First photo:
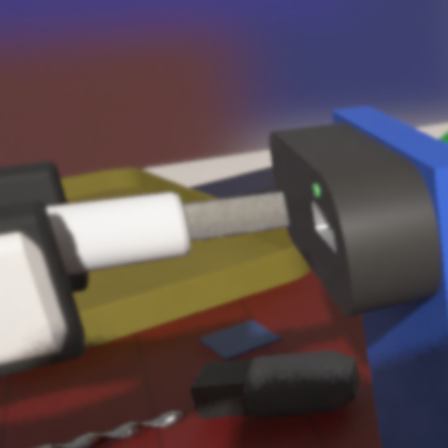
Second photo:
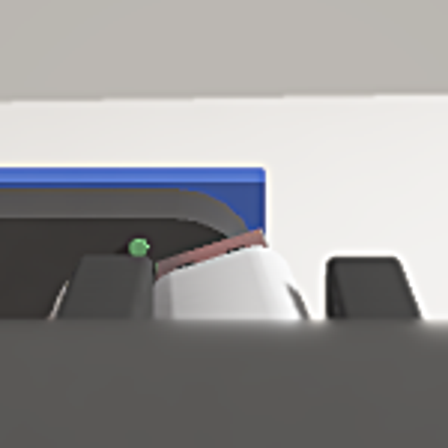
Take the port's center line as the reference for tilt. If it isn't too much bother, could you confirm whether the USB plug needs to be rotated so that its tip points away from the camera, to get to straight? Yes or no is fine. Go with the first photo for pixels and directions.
No
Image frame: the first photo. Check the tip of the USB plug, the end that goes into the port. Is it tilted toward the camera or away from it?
Away from it
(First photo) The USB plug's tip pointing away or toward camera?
away
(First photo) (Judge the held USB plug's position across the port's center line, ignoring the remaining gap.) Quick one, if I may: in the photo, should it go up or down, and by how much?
Down, 3 mm
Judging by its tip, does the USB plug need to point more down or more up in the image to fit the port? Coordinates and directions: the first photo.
up
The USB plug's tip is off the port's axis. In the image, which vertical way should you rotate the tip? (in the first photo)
Up
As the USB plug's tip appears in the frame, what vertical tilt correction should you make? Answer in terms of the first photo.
Tip tilted up
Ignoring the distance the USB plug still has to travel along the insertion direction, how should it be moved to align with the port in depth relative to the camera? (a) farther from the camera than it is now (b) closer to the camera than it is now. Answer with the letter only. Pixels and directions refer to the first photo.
a
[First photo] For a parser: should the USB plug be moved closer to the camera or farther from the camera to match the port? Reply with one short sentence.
It should be moved farther from the camera.
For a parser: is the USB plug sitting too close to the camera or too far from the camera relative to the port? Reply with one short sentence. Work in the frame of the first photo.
It is too close to the camera.
